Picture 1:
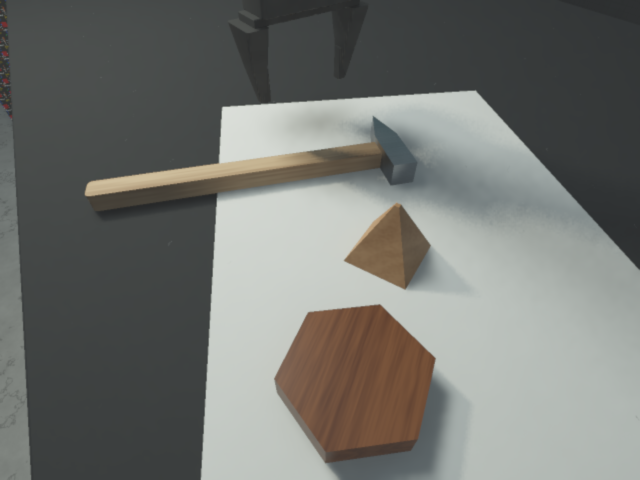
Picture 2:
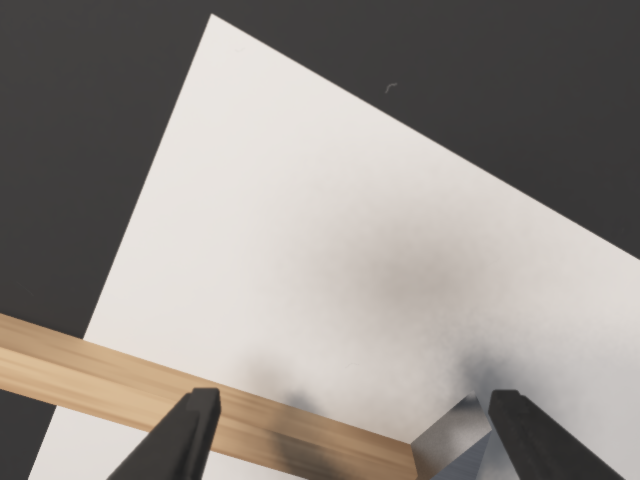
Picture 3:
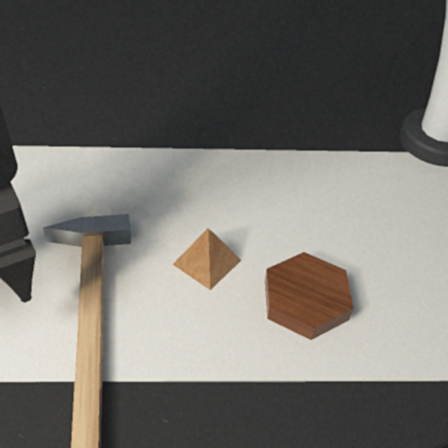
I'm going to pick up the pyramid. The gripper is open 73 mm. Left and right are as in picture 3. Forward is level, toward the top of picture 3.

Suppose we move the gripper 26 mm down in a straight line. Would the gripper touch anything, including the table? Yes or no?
No
